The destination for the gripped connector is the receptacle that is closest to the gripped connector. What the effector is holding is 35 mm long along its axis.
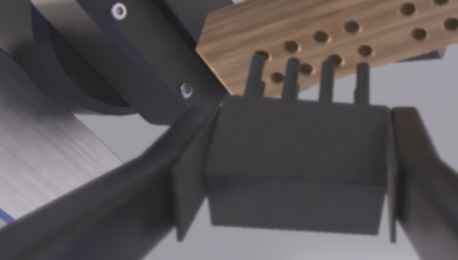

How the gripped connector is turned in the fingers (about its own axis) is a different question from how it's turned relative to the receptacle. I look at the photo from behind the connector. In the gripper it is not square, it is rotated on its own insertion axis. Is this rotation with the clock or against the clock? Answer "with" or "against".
with

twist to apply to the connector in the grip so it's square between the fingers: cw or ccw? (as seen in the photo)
ccw

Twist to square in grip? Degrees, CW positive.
-5°

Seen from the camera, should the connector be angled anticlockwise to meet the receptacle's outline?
Yes

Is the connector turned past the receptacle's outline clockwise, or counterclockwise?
clockwise
